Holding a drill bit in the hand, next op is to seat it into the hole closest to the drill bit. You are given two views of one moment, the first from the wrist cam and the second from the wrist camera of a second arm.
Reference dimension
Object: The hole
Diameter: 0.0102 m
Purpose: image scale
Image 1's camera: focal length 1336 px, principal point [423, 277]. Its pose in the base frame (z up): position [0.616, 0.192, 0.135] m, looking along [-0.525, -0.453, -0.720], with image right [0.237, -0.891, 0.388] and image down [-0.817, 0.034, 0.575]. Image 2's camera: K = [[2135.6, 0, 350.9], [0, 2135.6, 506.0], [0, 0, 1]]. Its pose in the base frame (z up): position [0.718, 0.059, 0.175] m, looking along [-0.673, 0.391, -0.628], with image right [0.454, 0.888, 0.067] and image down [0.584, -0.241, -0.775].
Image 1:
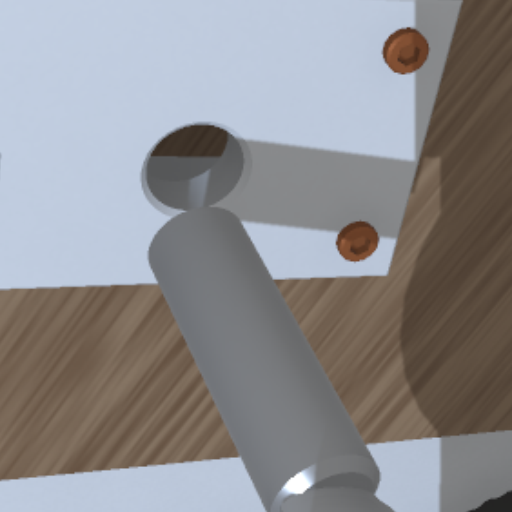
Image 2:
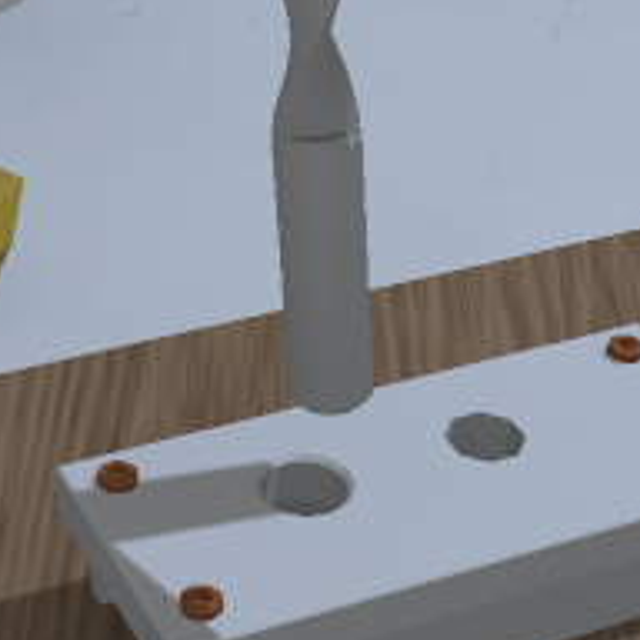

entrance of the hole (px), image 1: [197, 171]
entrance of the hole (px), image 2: [304, 484]
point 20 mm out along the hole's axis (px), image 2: [314, 341]
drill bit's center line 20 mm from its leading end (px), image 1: [269, 386]
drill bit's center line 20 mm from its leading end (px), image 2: [322, 240]

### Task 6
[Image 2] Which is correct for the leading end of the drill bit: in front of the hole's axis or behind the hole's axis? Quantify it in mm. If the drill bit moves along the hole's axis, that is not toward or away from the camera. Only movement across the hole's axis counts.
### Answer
2.4 mm behind

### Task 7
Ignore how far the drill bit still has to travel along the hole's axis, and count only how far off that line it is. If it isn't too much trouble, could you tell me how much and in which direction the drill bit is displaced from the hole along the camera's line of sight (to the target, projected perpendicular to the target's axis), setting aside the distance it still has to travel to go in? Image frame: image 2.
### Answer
2.4 mm away from the camera

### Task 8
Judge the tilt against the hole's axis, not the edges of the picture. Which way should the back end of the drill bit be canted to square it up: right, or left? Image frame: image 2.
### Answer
It should be canted right.
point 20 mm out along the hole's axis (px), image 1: [256, 285]
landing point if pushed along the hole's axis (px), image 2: [326, 473]

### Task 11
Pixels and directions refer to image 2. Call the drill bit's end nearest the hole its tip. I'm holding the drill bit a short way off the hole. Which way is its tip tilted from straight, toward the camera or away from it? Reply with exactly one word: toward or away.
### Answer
toward

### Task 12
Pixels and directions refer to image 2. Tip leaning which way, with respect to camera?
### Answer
Toward the camera.
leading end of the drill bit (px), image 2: [332, 396]
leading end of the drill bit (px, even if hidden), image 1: [193, 240]
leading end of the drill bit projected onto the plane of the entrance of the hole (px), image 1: [164, 179]
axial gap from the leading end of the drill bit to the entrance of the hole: 11.0 mm

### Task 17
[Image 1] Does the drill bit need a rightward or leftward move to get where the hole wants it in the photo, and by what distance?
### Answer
Rightward, 3.3 mm

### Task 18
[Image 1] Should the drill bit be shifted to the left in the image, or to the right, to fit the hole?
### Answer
It should be shifted to the right.
